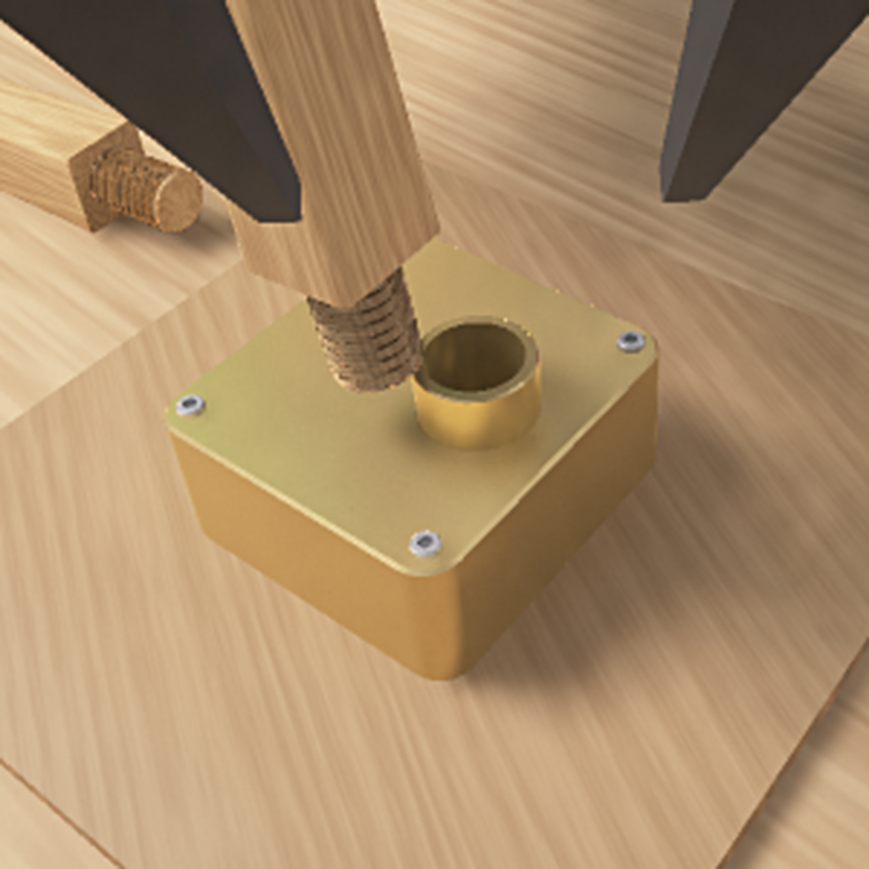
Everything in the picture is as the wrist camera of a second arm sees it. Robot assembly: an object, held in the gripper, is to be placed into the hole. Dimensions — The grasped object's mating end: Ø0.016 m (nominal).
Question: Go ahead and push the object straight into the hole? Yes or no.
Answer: No. Tilt the object's back end 6 deg right, pivoting on its tip. Move the object 15.7 mm right. Then guide it straight in.
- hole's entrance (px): (474, 356)
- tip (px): (378, 362)
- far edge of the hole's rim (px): (468, 323)
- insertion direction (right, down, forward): [0.05, 0.75, 0.66]
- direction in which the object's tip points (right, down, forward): [0.15, 0.75, 0.64]
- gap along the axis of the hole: 1.2 mm
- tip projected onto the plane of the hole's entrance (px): (379, 367)
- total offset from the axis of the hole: 15.7 mm
